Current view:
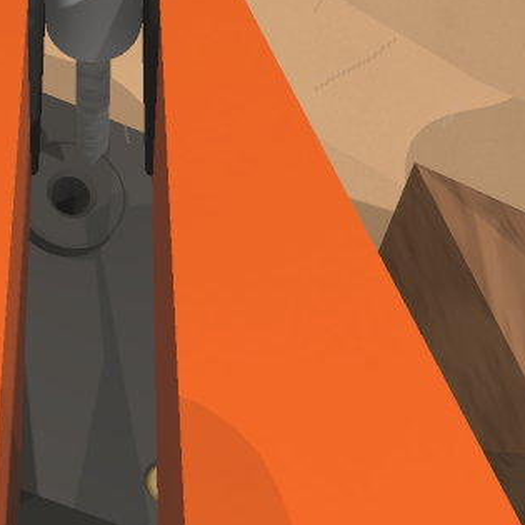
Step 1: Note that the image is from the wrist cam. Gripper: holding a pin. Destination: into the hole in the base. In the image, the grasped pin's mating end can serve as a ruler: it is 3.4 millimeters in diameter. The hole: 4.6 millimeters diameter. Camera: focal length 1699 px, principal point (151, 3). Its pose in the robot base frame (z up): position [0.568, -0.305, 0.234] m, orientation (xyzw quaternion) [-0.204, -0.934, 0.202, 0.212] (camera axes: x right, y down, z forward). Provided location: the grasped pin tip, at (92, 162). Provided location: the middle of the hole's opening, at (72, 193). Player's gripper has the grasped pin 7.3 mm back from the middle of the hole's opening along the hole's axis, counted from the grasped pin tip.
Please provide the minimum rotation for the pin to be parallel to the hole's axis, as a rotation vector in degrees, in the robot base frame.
[-9, -14, 0]
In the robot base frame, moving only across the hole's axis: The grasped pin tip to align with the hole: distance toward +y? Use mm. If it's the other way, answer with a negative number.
1
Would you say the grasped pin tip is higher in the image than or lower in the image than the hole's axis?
higher
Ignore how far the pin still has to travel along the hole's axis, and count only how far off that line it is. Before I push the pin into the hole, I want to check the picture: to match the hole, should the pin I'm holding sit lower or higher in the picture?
lower
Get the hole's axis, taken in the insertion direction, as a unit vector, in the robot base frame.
[0.00, 0.00, -1.00]
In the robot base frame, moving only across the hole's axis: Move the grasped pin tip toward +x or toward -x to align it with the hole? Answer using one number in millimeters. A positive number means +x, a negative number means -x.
0
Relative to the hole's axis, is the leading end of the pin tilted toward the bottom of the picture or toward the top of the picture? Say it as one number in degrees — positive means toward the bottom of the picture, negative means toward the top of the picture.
1
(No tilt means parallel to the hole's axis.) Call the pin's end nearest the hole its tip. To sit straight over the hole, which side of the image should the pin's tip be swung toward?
Left
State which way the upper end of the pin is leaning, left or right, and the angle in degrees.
Left, 16 degrees
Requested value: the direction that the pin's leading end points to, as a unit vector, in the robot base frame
[-0.24, 0.15, -0.96]
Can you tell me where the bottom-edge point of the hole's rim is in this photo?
(71, 212)
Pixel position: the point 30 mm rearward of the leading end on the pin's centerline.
(93, 24)
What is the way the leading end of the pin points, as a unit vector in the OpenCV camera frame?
[-0.03, 0.50, 0.86]
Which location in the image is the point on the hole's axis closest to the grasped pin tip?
(91, 167)
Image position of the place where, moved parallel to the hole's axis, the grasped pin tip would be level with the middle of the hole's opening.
(73, 187)
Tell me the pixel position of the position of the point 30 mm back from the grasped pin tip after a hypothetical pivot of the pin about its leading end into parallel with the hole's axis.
(184, 37)
